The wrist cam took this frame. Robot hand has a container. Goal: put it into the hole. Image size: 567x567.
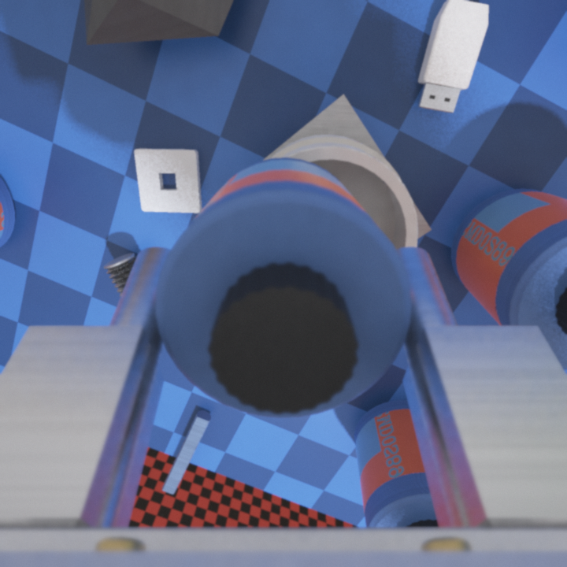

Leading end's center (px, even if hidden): [283, 235]
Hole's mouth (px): [326, 241]
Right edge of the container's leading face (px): [352, 237]
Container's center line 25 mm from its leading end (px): [283, 259]
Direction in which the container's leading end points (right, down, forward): [0.00, -0.39, 0.92]
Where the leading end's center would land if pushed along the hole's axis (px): [283, 234]

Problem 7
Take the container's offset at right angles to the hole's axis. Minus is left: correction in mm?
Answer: 15.6 mm

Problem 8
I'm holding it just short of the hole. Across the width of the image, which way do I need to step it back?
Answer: To the right.

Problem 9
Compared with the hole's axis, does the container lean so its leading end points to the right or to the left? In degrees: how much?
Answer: Left, 4 degrees

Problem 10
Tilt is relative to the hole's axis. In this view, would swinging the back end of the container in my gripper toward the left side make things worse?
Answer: No

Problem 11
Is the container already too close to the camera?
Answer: Yes

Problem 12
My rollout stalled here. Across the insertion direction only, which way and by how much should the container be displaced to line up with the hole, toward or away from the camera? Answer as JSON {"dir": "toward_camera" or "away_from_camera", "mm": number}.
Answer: {"dir": "away_from_camera", "mm": 1.9}
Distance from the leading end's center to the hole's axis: 15.7 mm
